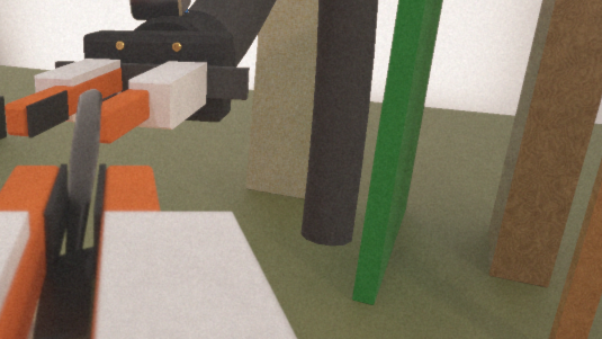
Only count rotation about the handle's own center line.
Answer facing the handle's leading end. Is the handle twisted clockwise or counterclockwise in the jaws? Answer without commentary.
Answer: Clockwise
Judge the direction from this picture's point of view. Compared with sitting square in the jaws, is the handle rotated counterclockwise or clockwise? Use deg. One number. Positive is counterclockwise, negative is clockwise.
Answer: 18
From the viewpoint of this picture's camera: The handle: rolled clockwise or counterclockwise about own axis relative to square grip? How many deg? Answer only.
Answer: 18 degrees counterclockwise
